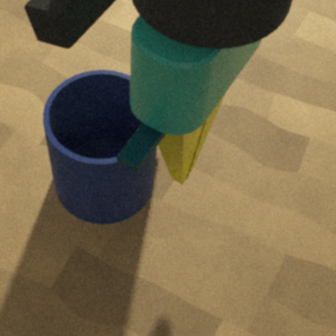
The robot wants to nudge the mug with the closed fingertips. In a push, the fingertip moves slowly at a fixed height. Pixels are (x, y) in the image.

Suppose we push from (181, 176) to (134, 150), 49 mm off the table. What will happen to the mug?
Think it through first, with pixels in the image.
In the image, it goes mostly left.
The center of mass is at (109, 148). Projected to the push's height, it's at (108, 135).
The push's line passes through the center of mass.
Pushing left, through the center of mass, slides it with almost no turn.
Answer: It slides along with almost no turn.
